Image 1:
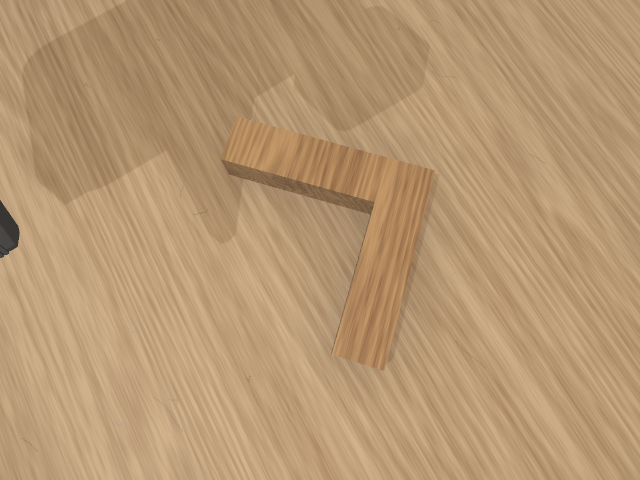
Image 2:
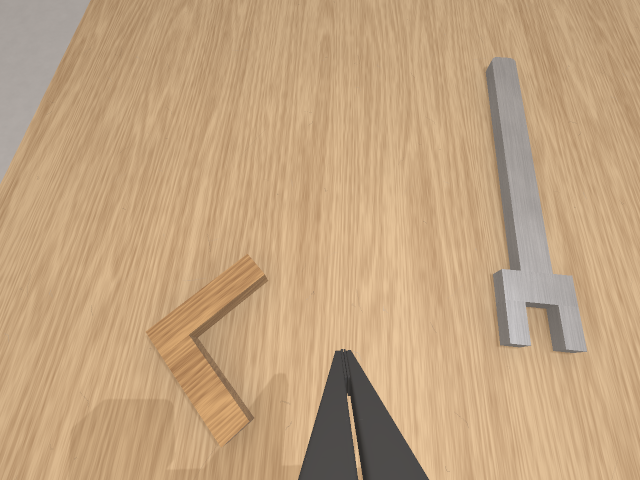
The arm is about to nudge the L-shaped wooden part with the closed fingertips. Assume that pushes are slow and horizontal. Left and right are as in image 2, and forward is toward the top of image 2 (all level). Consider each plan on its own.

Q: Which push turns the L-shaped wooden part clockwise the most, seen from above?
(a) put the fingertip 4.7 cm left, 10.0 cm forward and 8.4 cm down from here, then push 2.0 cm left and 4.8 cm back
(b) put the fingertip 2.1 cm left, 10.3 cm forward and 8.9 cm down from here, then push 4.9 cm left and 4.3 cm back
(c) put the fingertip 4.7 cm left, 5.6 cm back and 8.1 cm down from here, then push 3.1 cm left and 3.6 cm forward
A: (c)
